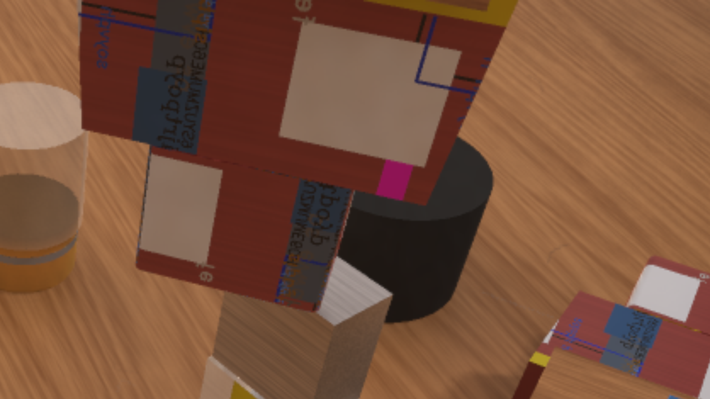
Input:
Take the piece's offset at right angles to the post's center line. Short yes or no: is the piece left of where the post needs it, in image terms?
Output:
Yes
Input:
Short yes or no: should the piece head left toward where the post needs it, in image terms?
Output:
No
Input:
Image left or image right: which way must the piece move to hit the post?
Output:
Image right
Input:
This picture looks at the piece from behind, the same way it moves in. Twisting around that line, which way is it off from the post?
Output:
Counterclockwise.
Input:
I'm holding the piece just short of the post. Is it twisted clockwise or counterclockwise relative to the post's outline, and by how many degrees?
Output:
Counterclockwise, 33 degrees.
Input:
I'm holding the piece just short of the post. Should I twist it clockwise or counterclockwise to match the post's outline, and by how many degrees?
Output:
Clockwise, 33 degrees.
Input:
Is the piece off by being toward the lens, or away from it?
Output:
Toward the lens, 9.5 mm.
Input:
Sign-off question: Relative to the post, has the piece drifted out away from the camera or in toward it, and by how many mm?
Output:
In toward the camera, 9.5 mm
